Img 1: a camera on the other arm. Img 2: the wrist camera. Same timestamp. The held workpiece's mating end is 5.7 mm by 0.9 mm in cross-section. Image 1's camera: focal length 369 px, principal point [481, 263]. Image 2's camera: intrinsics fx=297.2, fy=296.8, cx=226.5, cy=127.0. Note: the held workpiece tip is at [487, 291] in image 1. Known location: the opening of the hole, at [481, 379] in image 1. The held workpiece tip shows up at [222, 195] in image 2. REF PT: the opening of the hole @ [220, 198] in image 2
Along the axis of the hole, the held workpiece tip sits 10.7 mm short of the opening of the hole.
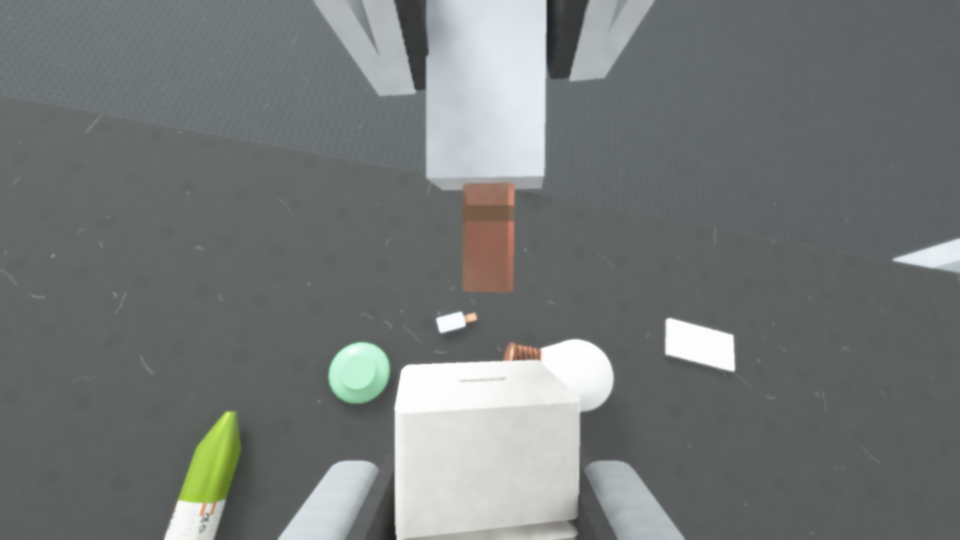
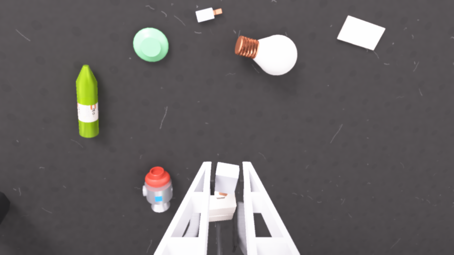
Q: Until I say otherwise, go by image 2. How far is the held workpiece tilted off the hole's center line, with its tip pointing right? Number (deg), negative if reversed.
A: 0.0
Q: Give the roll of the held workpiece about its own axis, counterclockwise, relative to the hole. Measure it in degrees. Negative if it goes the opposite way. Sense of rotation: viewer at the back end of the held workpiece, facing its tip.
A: -16.0
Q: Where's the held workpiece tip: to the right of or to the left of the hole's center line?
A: right
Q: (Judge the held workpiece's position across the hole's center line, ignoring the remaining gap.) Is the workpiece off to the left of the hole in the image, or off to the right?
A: It's off to the right.
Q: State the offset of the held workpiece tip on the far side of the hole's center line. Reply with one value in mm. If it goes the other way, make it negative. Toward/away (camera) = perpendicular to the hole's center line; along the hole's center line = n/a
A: -2.4
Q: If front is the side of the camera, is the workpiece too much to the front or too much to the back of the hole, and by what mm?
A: Too much to the front, 2.4 mm.
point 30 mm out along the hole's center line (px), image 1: [483, 123]
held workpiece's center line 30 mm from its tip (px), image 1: [488, 14]
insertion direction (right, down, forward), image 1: [-0.01, 1.00, 0.03]
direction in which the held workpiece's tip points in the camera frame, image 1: [-0.01, 1.00, 0.03]
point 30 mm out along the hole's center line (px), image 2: [224, 177]
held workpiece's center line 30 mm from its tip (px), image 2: [227, 173]
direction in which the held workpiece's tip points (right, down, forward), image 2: [-0.09, 0.58, 0.81]
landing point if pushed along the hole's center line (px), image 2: [221, 201]
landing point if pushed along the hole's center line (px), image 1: [486, 387]
